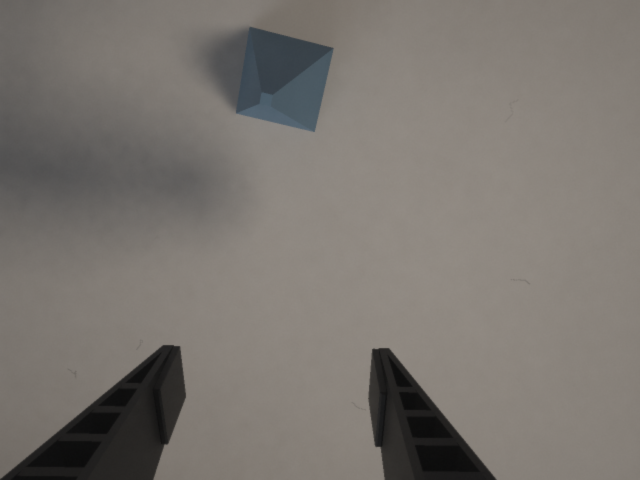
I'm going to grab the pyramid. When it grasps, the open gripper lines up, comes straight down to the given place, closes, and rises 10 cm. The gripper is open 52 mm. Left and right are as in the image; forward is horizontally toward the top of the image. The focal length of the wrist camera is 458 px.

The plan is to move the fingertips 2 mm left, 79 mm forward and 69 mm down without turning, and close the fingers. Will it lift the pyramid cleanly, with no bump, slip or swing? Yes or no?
Yes
